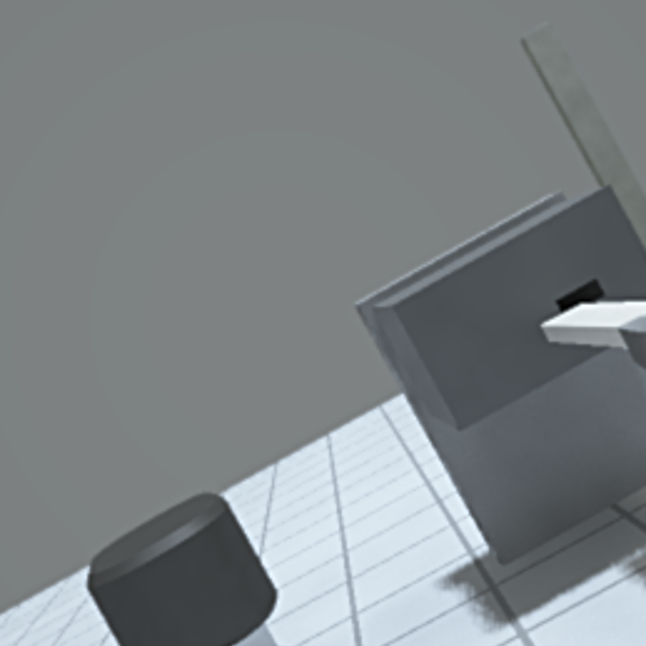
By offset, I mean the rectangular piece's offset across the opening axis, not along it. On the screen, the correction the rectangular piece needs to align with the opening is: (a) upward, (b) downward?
(a) upward
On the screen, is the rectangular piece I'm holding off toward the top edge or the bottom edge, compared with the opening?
bottom
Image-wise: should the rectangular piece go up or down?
Up
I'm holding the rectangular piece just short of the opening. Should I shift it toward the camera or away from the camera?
I should shift it away from the camera.
